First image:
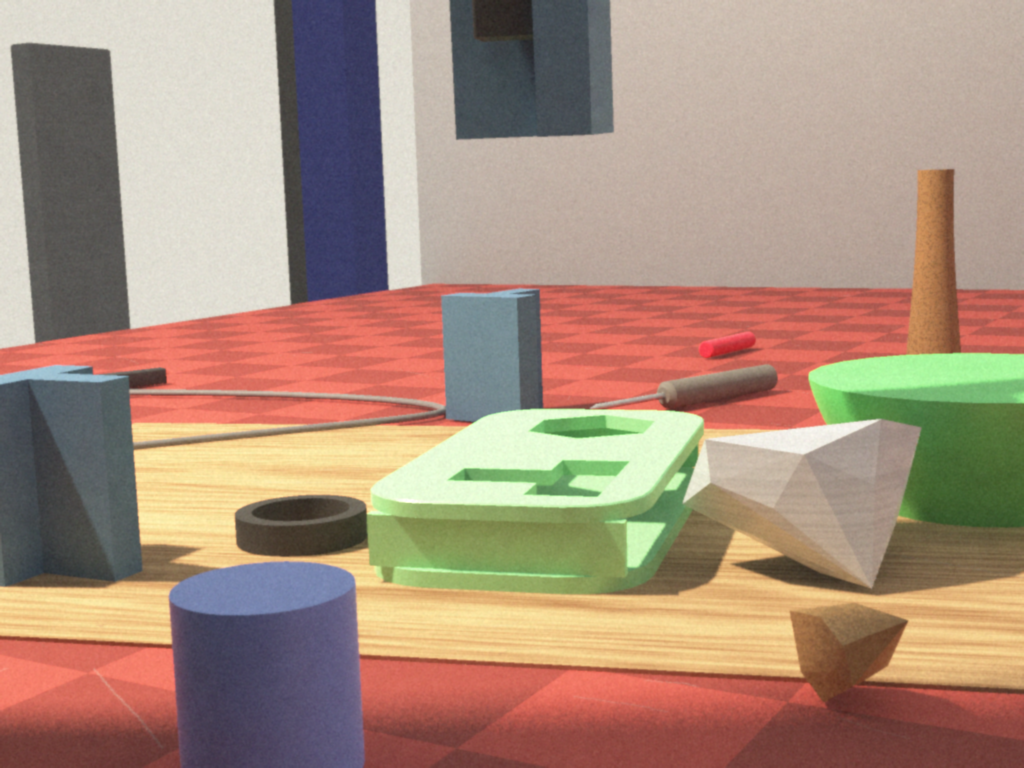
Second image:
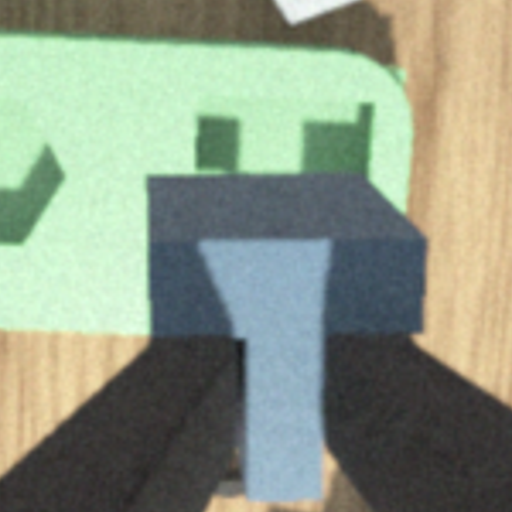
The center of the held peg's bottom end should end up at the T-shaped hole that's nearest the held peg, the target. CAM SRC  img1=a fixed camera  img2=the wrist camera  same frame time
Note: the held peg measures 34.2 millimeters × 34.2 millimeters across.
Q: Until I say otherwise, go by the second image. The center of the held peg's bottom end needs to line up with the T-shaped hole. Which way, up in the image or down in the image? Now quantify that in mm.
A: Up, 0.1 mm

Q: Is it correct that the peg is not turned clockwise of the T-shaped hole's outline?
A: Yes

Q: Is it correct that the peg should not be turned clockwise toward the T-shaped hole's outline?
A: No

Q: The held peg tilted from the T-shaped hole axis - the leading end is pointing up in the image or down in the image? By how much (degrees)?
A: 0°

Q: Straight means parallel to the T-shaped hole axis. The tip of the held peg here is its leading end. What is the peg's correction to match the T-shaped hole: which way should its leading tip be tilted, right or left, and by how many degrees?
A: Right, 2 degrees

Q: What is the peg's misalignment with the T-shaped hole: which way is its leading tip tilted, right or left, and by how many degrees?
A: Left, 2 degrees

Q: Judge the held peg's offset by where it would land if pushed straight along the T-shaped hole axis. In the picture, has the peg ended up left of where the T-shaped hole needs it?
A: Yes

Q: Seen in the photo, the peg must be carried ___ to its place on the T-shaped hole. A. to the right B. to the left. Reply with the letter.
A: A

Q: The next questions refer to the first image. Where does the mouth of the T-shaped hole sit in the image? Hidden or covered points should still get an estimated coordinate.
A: [533, 476]

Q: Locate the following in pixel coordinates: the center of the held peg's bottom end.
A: [531, 136]

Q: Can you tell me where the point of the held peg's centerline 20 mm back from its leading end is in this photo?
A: [528, 49]

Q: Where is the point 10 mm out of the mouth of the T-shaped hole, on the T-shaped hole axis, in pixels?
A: [532, 434]

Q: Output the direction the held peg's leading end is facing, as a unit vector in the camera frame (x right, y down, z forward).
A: [0.04, 0.98, 0.18]

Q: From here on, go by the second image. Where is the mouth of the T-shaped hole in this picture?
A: [281, 186]

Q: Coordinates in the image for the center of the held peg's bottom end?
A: [253, 278]

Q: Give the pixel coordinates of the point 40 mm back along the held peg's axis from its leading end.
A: [280, 356]

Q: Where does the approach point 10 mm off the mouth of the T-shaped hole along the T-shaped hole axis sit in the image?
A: [284, 195]

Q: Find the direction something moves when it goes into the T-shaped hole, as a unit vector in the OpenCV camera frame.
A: [-0.02, -0.24, 0.97]

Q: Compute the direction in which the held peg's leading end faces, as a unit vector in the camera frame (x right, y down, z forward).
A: [-0.05, -0.25, 0.97]

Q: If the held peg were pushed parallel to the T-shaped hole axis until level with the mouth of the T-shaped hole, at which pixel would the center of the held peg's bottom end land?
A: [236, 187]

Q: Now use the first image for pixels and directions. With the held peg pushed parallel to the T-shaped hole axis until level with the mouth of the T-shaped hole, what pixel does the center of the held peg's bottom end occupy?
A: [541, 467]
